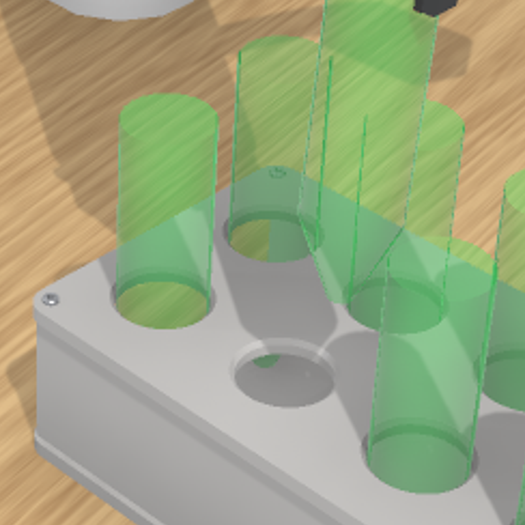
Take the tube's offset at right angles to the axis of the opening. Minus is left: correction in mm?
-11.9 mm
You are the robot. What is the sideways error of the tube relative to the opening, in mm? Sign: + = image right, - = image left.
+11.9 mm
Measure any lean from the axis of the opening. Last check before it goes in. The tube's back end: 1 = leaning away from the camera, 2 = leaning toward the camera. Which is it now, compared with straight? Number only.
1
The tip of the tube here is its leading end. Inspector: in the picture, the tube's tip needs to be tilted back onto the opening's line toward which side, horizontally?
Right
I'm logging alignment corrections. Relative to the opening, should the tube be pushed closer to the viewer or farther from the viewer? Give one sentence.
It should be pushed farther from the viewer.
